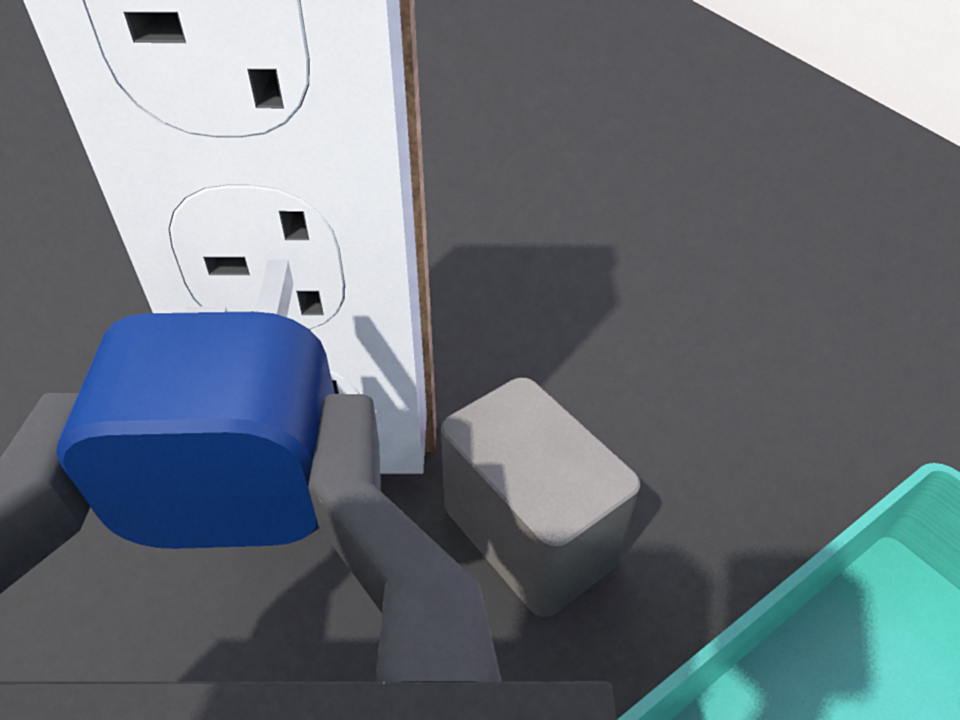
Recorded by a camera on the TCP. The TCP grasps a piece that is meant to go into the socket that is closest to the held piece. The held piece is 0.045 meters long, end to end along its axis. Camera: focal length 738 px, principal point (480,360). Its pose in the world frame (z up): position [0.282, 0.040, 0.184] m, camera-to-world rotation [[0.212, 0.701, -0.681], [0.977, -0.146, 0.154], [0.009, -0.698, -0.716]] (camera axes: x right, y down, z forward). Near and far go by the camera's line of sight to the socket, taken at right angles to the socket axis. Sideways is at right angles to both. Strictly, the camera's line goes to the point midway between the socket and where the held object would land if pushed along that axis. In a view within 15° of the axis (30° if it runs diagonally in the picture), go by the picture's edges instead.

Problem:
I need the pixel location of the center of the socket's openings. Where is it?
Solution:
(260,266)
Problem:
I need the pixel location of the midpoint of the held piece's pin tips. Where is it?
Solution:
(245,311)
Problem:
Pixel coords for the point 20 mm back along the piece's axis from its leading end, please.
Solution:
(227,382)
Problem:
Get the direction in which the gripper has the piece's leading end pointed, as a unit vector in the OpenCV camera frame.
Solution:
[-0.04, -0.73, 0.68]
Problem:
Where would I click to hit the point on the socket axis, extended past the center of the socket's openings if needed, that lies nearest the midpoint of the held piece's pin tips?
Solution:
(245,311)
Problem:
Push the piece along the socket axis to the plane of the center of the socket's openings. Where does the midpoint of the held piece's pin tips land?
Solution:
(259,266)
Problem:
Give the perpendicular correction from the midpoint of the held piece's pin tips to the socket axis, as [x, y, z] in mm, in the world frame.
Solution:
[0.0, 0.1, 0.1]
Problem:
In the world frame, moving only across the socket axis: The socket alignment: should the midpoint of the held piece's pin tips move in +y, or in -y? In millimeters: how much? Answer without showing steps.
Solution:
0.1 mm +y
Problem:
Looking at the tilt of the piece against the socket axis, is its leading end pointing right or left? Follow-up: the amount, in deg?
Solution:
2.4° left
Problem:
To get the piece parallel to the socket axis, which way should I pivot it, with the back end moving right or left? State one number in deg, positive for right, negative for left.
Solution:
-2.4
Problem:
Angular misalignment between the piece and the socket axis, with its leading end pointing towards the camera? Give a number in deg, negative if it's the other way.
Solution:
0.4
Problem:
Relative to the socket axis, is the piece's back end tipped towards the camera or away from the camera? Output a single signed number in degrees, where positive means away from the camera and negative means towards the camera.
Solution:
0.4
